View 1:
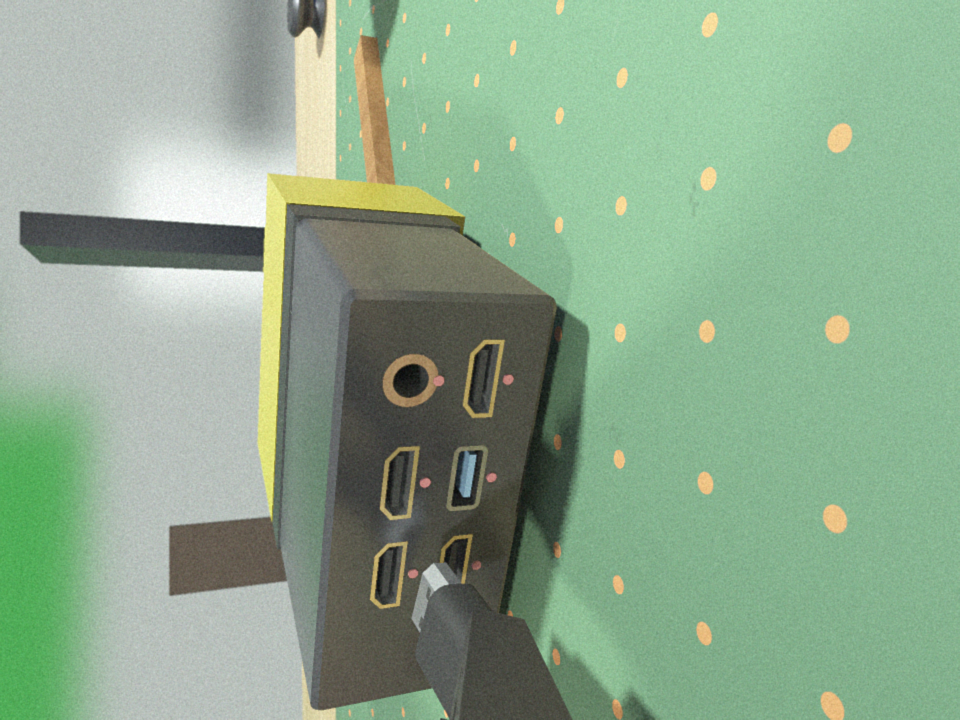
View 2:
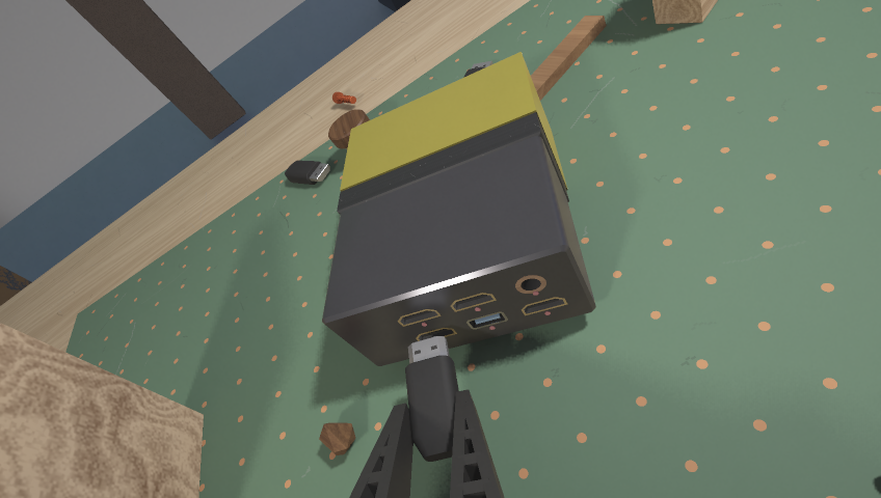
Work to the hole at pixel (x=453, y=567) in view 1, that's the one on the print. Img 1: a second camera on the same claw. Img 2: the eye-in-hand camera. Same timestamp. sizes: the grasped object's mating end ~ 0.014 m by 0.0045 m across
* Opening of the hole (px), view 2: (435, 334)
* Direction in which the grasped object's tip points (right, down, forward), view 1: [-0.44, -0.28, 0.85]
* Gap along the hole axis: 7.3 mm

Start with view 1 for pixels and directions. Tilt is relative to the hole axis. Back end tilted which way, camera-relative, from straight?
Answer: Toward the camera.
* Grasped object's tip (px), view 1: (427, 594)
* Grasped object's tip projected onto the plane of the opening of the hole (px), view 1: (416, 570)
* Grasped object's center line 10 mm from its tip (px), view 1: (447, 626)
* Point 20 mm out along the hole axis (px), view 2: (435, 383)
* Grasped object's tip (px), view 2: (426, 341)
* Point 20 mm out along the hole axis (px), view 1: (488, 637)

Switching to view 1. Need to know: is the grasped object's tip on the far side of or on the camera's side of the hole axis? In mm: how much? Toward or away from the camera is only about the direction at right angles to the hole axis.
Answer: Camera's side, 4.0 mm
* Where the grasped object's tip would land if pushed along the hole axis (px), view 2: (426, 324)

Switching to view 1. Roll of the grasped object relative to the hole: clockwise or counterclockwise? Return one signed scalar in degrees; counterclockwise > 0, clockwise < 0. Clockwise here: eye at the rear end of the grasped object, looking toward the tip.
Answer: -8.7

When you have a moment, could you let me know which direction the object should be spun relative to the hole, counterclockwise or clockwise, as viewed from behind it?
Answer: Counterclockwise
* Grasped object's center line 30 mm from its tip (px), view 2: (437, 424)

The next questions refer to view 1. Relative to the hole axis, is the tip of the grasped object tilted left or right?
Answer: Left

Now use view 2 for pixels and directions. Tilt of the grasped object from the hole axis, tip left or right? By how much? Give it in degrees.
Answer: Left, 7.2°
